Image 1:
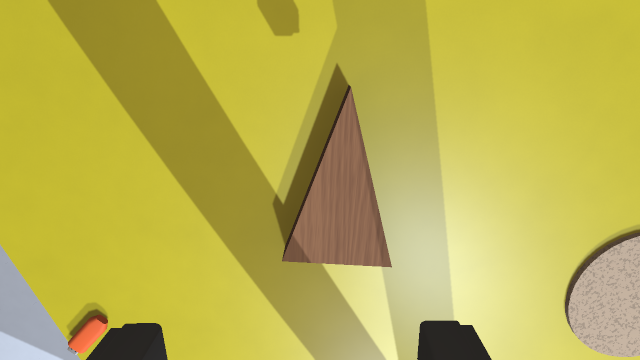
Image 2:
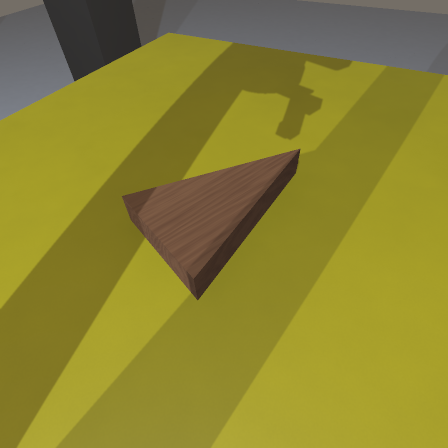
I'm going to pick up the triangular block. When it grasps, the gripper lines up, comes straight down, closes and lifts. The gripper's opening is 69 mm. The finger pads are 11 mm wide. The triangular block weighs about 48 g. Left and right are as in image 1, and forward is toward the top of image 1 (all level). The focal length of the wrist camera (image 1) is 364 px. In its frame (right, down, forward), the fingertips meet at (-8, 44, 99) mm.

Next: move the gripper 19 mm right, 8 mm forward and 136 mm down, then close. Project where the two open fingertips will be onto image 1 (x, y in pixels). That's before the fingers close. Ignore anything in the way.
(283, 172) and (394, 170)

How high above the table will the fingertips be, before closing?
10 mm

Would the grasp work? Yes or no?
Yes

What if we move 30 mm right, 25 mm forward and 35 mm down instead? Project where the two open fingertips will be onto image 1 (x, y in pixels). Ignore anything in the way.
(284, 209) and (486, 206)
